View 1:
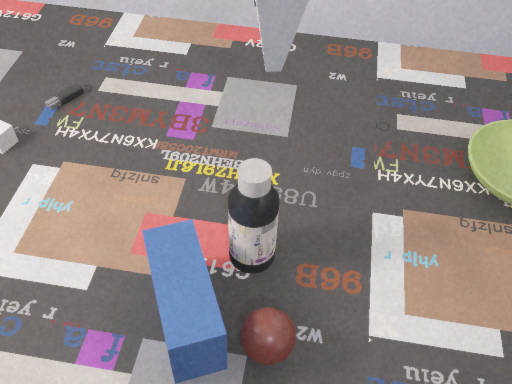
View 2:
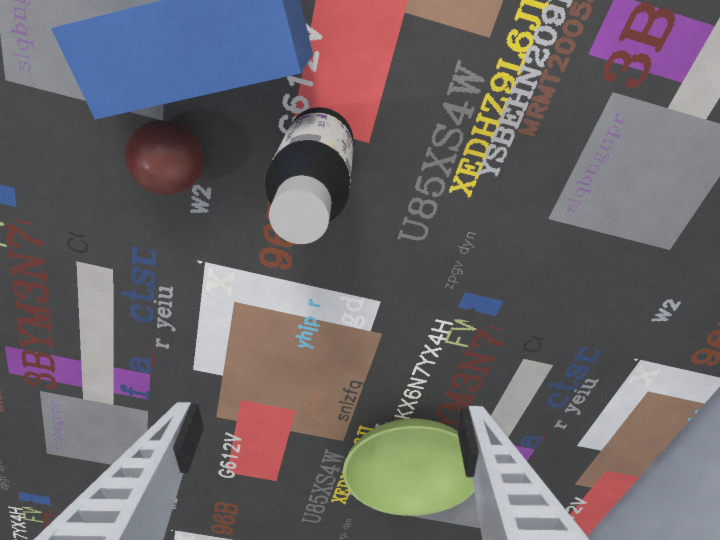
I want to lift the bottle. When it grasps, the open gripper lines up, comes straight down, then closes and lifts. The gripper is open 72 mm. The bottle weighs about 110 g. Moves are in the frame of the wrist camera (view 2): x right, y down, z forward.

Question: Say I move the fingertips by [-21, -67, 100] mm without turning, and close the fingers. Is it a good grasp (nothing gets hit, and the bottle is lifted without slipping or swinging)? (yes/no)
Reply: yes

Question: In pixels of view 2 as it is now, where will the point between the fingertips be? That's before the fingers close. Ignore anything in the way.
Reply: [298, 216]

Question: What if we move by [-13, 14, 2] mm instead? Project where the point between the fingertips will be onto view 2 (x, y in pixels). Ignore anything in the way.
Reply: [282, 463]

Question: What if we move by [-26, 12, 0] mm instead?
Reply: [235, 459]

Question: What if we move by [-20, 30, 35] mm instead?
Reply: [280, 472]

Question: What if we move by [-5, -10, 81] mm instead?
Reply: [330, 339]

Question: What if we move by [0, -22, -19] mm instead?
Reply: [324, 348]

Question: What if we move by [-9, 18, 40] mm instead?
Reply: [311, 433]

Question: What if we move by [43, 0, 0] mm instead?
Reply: [481, 417]

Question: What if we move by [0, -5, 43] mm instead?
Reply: [336, 367]
